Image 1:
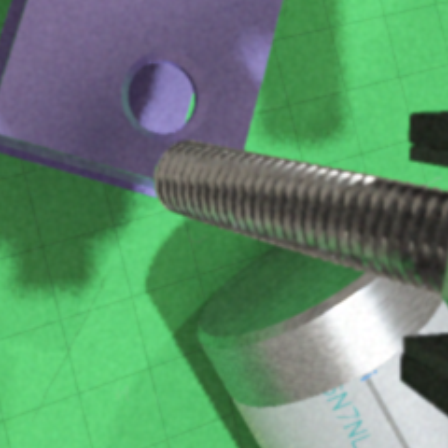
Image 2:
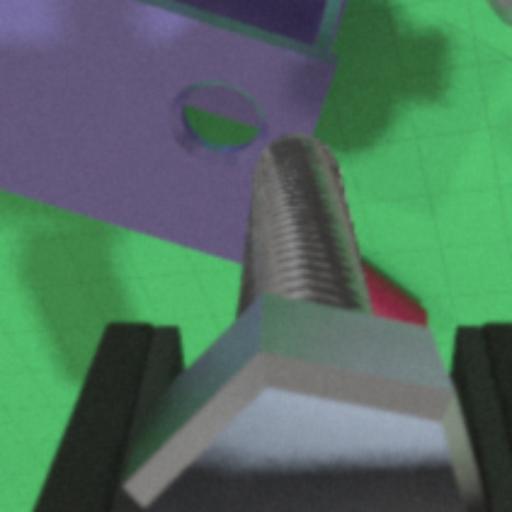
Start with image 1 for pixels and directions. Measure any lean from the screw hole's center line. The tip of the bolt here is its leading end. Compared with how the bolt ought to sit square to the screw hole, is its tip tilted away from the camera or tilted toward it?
Toward it

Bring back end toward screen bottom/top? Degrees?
Toward screen top, 13°

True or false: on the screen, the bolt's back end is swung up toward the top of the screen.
False

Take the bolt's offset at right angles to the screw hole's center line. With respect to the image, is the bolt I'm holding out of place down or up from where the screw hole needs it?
down

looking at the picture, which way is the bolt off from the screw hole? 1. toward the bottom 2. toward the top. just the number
1

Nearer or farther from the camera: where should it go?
farther

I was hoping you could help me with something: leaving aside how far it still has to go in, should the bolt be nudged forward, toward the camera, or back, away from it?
back

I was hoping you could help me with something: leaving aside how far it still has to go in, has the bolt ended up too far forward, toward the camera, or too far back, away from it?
forward
